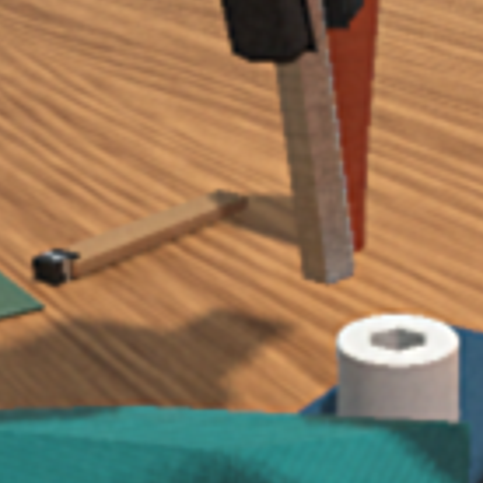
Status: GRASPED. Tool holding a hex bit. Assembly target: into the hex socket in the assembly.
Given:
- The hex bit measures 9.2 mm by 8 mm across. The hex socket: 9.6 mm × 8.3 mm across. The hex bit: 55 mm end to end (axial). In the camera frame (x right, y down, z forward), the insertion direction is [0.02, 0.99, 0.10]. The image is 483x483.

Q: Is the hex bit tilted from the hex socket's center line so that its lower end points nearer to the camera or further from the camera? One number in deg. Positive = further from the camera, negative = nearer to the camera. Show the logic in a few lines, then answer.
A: If it were straight, the hex bit would be seen about 70° from end-on
It's seen about 66° from end-on
Its top leans 70 - 66 = 4° nearer to the camera, so its lower end points further from the camera
Answer: +4
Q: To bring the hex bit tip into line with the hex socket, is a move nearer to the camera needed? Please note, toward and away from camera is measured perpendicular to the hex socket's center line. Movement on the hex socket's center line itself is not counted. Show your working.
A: Lower end at (329, 273), hex socket at (397, 337)
Gap along the axis ≈ 5.5 mm
Pushed straight in, it lands at (330, 307)
Its miss has a component of 29.9 px further from the camera
Scale that way ≈ 2.54 px/mm
Offset = 29.9 / 2.54 = 11.8 mm
Answer: yes
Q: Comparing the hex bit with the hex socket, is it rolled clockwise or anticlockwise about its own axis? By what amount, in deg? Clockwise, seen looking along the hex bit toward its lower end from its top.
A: Can't tell exactly from this view: somewhere between 18 degrees clockwise and 10 degrees anticlockwise. A closer look or another angle would help.
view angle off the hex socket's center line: 68 degrees
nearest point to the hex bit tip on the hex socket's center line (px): (396, 301)
